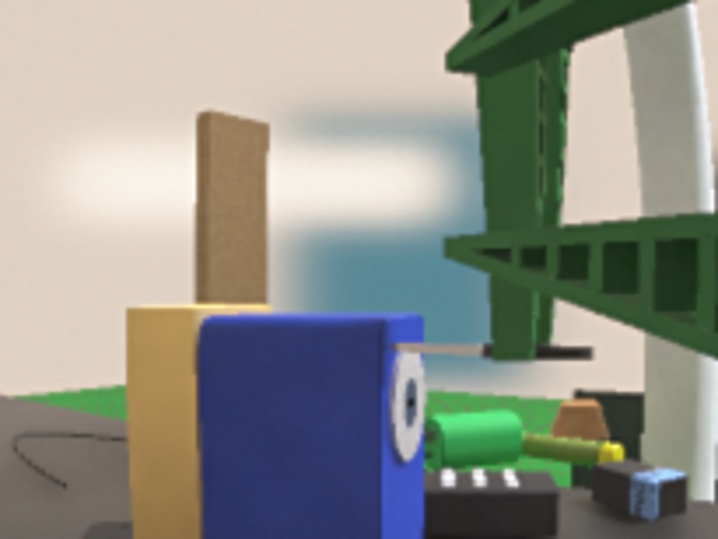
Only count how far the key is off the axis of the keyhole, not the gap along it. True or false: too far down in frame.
False
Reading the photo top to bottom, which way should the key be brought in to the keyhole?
Toward the bottom
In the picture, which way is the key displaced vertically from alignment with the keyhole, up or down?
Up
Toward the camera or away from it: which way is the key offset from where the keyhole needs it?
Toward
